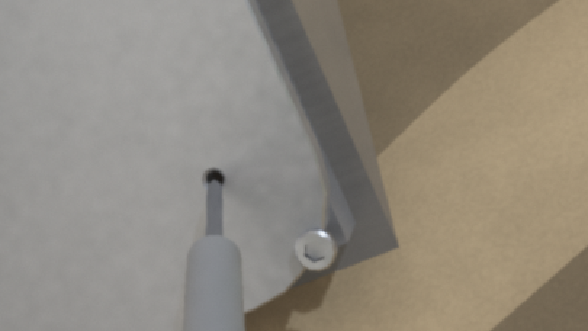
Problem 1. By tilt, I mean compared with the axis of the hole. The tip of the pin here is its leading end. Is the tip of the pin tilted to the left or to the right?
The tip is tilted to the left.
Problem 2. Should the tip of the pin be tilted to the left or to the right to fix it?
The tip should be tilted to the right.
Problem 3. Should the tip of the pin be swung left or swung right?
It should be swung right.
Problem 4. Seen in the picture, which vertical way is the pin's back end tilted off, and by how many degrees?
Down, 10°
